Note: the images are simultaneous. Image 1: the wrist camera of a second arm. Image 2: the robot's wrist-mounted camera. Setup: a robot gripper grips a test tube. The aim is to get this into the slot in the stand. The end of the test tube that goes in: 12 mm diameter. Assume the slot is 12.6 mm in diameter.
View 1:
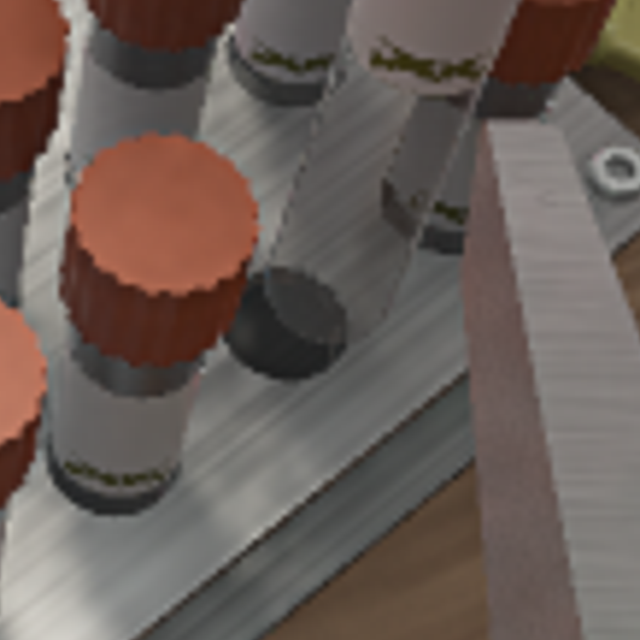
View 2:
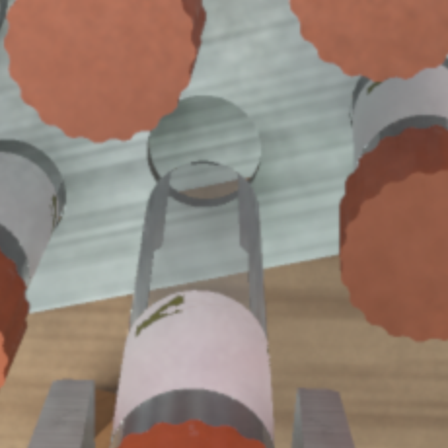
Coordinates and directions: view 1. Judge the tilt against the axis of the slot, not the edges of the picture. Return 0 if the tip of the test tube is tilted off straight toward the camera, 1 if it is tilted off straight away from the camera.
0

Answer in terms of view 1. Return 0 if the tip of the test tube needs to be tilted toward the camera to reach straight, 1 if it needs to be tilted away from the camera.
1

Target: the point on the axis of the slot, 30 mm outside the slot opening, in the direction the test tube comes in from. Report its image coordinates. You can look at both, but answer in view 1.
(341, 141)

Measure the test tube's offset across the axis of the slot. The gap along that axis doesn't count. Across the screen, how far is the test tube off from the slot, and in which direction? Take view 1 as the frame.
2.9 mm to the right

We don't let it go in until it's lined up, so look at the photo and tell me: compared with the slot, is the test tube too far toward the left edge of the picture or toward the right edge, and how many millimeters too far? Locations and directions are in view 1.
Toward the right edge, 2.9 mm

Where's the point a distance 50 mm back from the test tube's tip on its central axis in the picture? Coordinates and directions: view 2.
(192, 440)

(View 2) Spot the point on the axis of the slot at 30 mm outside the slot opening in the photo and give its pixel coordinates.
(178, 261)

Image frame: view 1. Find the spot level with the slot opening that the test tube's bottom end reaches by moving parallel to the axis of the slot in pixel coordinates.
(308, 348)

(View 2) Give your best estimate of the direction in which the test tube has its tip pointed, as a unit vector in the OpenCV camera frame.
[0.07, -0.53, 0.85]

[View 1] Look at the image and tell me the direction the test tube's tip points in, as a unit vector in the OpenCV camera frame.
[-0.11, 0.55, 0.83]

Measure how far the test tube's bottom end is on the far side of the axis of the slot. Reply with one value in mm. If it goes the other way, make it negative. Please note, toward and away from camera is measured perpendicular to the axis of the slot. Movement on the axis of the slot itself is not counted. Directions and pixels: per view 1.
-1.8

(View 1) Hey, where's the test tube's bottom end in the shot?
(326, 294)

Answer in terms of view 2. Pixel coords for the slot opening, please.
(203, 152)

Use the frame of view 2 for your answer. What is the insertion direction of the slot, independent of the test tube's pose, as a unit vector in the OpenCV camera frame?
[0.13, -0.55, 0.82]

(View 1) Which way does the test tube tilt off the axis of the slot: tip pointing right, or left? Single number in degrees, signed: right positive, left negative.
-1.1

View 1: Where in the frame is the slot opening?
(284, 323)

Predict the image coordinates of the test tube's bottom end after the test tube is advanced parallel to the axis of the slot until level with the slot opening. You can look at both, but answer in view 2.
(209, 182)

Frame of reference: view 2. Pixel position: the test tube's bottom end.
(202, 214)

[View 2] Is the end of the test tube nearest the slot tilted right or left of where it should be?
left

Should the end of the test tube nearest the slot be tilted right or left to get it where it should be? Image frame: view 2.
right
